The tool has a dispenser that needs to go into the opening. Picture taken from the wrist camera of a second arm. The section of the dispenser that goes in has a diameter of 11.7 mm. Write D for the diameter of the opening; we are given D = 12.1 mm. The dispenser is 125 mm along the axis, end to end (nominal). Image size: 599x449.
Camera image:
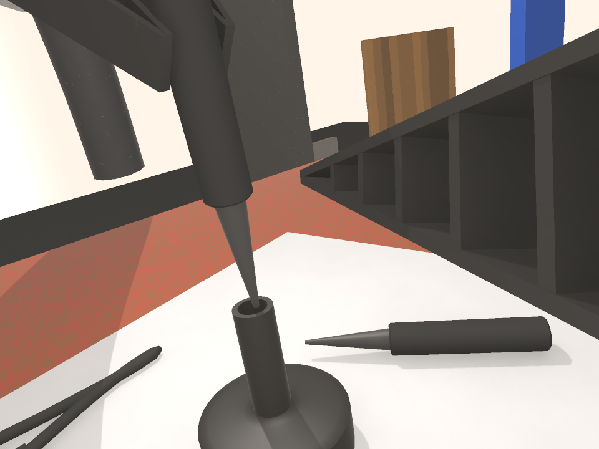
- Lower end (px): (256, 306)
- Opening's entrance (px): (252, 306)
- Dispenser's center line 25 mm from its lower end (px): (242, 251)
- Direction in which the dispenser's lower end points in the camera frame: [0.16, 0.88, 0.45]
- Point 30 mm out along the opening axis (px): (237, 236)
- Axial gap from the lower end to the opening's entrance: 1 mm
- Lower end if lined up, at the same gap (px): (251, 304)
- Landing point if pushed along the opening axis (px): (256, 308)

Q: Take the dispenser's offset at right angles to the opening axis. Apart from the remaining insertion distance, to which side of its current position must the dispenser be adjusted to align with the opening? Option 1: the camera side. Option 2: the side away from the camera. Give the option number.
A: 2

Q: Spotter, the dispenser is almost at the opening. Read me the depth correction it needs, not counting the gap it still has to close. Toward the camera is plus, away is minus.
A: -2 mm

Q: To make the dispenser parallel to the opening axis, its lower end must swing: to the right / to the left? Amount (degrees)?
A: 2 degrees left

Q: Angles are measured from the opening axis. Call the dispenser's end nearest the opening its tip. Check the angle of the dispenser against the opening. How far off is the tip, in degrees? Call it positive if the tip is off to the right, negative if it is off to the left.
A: +2°

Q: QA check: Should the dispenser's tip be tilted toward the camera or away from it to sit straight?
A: The tip should be tilted 7° toward the camera.

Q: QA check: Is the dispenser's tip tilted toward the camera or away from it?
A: The tip is tilted 7° away from the camera.
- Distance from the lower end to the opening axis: 3 mm
